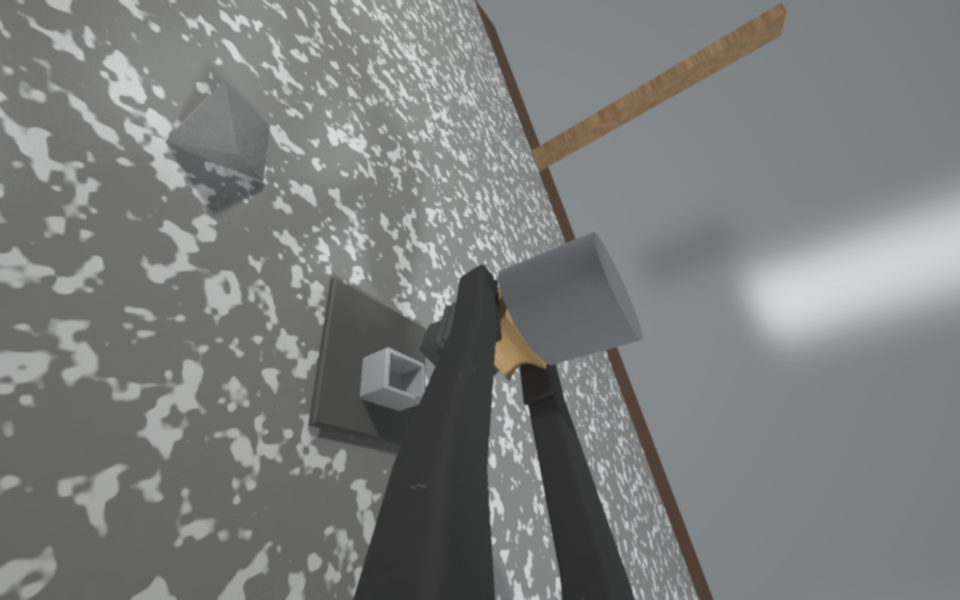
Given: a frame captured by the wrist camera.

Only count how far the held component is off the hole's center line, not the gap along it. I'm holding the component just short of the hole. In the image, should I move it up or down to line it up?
down
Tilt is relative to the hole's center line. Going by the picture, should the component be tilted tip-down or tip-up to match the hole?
tip-down
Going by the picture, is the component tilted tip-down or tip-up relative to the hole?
tip-up
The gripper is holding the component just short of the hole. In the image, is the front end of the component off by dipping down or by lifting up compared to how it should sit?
up
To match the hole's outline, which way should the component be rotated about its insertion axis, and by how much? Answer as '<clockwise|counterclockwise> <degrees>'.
counterclockwise 19
